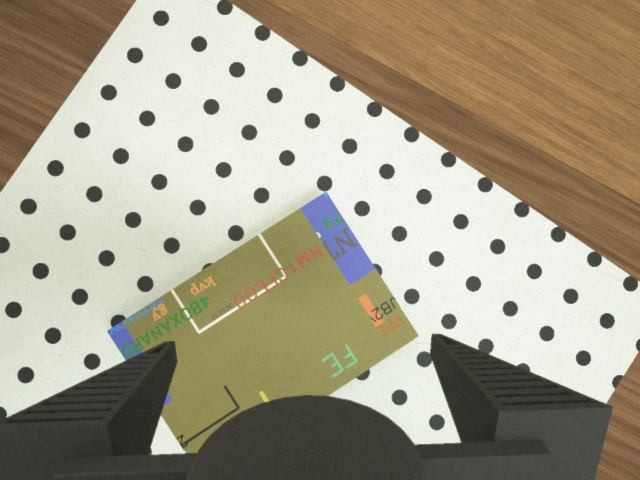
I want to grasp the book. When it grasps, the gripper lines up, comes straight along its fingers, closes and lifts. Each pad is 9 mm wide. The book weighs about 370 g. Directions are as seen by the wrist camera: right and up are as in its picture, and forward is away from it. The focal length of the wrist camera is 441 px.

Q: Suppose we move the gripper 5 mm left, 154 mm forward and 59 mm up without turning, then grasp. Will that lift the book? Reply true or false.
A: false

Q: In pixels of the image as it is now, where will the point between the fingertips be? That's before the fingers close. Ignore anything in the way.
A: (305, 218)

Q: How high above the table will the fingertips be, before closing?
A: 9 mm

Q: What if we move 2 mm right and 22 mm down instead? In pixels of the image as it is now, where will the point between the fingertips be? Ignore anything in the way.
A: (308, 402)

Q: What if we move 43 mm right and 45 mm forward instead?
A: (394, 325)
